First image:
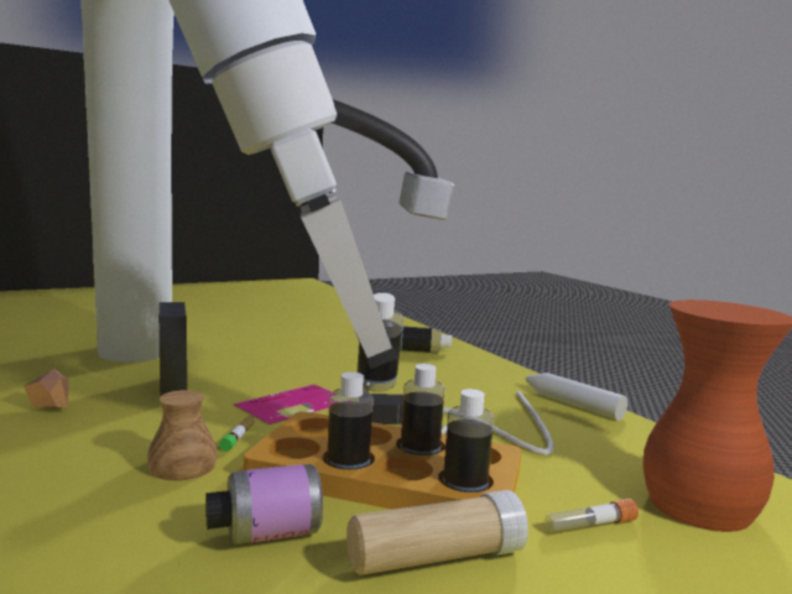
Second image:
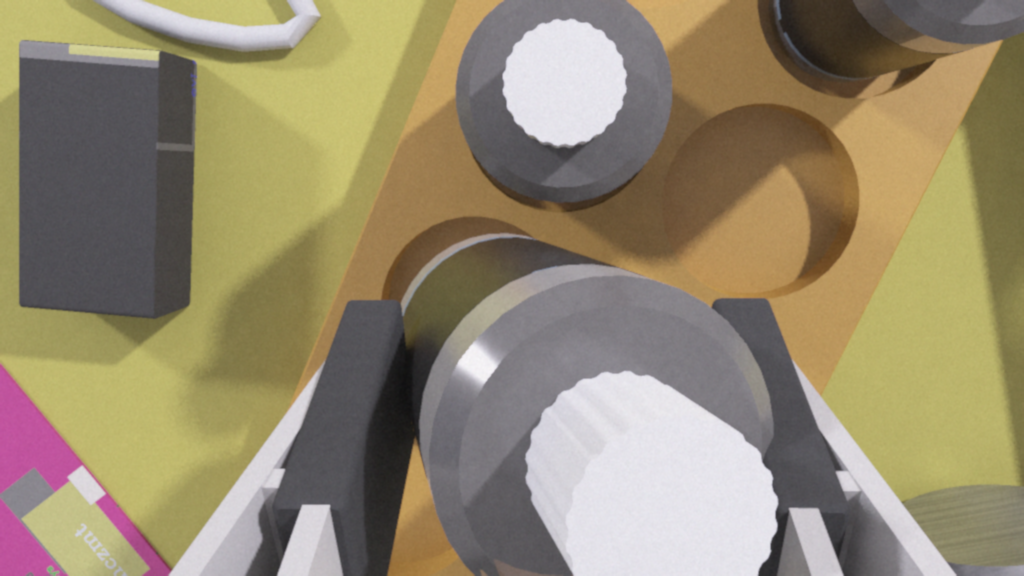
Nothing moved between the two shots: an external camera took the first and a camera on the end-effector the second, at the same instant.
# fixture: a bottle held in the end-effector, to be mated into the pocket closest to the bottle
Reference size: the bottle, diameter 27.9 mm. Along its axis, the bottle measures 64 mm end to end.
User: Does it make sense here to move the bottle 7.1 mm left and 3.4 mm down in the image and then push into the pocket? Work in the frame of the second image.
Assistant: Not yet. Tilt the bottle's back end 14° left, pivoting on its leading end. Then make that move, and push it straight in.
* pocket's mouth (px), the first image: (367, 435)
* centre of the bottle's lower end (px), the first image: (376, 382)
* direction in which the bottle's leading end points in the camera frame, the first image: [-0.09, 0.91, 0.42]
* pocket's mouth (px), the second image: (474, 311)
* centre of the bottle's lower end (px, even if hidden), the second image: (498, 336)
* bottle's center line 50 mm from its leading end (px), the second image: (608, 453)
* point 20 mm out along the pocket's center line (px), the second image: (462, 331)
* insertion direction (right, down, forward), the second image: [0.05, -0.13, 0.99]
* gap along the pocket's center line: 42.0 mm
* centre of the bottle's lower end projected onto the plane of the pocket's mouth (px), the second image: (512, 292)
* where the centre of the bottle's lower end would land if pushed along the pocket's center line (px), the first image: (373, 439)
